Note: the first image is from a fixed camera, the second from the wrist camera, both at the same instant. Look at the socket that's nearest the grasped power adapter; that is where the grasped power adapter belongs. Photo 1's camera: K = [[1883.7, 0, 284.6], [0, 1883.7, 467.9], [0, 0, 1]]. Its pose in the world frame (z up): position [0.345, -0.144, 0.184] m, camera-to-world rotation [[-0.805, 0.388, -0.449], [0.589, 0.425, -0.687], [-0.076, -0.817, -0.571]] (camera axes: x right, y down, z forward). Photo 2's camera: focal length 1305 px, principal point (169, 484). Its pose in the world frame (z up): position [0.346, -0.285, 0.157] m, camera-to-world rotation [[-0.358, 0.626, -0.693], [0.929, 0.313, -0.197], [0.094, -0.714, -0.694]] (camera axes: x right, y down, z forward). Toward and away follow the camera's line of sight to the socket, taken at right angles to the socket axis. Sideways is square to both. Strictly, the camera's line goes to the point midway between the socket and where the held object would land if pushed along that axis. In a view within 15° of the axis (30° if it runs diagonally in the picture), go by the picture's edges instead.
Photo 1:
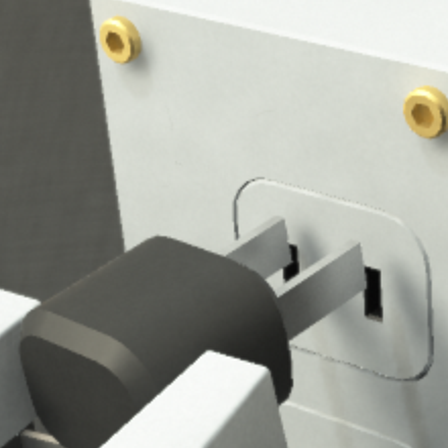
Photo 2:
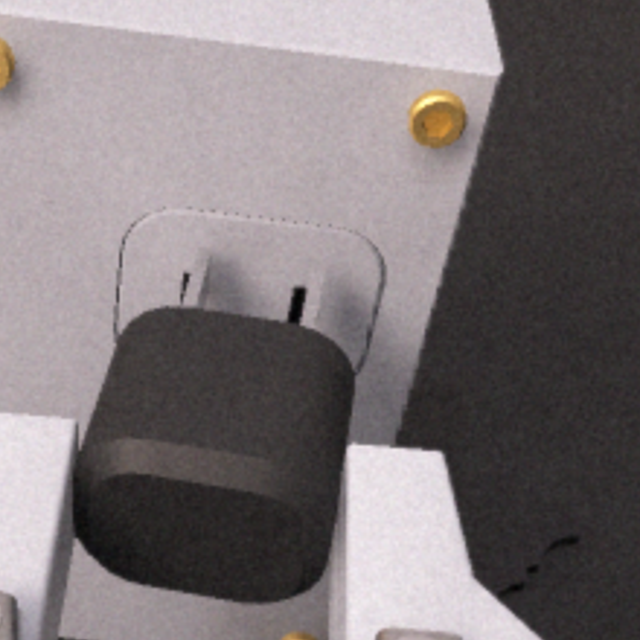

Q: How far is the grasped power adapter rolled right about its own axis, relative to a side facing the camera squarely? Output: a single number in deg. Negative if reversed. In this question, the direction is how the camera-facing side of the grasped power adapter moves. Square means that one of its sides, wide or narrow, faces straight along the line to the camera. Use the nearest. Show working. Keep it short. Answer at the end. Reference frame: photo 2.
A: Across its tip, its midline runs from (197, 268) to (322, 287)
Square to the camera, that would run from (198, 263) to (321, 292)
So it's rolled about 6° left
=> -6
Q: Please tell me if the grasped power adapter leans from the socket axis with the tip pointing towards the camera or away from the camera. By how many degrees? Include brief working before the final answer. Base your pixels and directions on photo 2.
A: Tip at (260, 277)
30 mm back along its center line: (214, 465)
If it were straight, that would be at (251, 458)
The difference has a component of 11.3 px away from the camera
At about 7.64 px/mm, that's 11.3 / 7.64 = 1.5 mm
Its rear end leans asin(1.5 / 30) = 3° that way, so its tip points towards the camera
=> towards, 3°
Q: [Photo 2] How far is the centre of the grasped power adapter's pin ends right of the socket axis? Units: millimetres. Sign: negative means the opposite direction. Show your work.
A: Tip at (260, 277), socket at (246, 307)
Gap along the axis ≈ 2.3 mm
Pushed straight in, it lands at (260, 266)
Its miss has a component of 12.2 px right
Scale that way ≈ 8.71 px/mm
Offset = 12.2 / 8.71 = 1.4 mm
=> 1.4
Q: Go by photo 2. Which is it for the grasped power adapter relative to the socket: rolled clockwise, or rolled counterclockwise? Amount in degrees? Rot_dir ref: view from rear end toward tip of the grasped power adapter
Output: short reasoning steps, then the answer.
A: Across its tip, its midline runs from (197, 268) to (322, 287)
Matched to the socket, that would run from (198, 265) to (322, 289)
So it's rolled about 3° counterclockwise
=> counterclockwise, 3°
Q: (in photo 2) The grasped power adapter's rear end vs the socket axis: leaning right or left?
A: left
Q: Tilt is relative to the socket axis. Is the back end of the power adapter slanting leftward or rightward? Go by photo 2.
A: It slants leftward.
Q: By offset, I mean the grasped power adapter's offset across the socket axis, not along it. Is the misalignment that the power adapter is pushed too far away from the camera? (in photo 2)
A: No
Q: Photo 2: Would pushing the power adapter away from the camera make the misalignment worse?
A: No
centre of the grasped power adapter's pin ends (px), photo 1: (322, 249)
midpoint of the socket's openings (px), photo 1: (331, 281)
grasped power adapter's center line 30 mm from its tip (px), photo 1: (146, 366)
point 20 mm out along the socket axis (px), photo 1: (232, 354)
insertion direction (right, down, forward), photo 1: [0.60, -0.49, 0.63]
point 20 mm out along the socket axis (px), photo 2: (239, 419)
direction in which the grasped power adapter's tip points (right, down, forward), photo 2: [0.19, -0.71, 0.67]
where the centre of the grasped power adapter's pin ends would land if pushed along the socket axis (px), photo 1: (333, 241)
